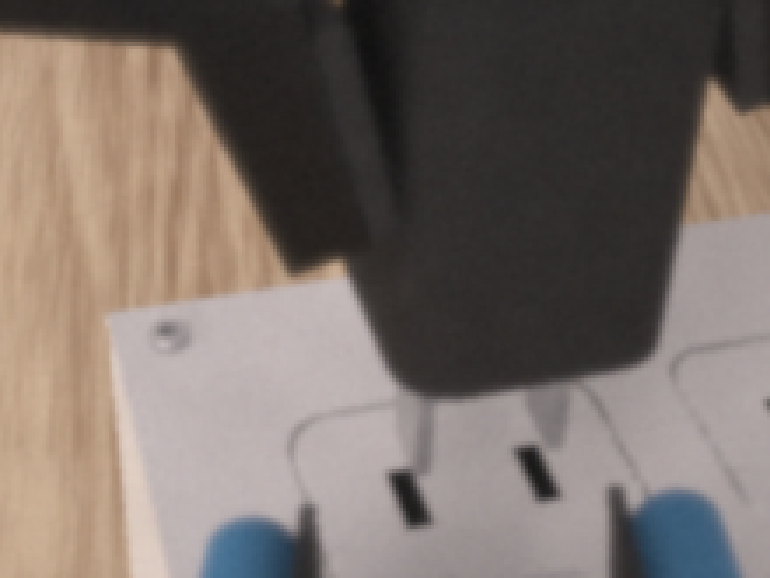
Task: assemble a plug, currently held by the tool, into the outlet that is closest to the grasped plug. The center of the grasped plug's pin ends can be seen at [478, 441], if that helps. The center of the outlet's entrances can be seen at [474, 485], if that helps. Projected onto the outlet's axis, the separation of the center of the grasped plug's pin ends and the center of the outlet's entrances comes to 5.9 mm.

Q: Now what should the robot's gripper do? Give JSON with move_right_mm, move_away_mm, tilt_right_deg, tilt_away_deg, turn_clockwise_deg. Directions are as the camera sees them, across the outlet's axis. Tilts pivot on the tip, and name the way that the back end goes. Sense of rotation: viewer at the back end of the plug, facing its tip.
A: {"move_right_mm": 0.0, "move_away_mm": 0.0, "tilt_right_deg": 0, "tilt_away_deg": 0, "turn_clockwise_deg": 0}
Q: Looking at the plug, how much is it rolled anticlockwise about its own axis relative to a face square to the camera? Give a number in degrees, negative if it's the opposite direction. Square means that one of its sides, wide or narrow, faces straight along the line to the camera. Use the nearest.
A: +22.5
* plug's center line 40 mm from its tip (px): [515, 69]
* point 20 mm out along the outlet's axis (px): [491, 325]
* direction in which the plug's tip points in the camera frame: [-0.07, 0.76, 0.65]
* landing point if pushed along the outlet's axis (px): [473, 485]
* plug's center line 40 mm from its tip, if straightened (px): [518, 68]
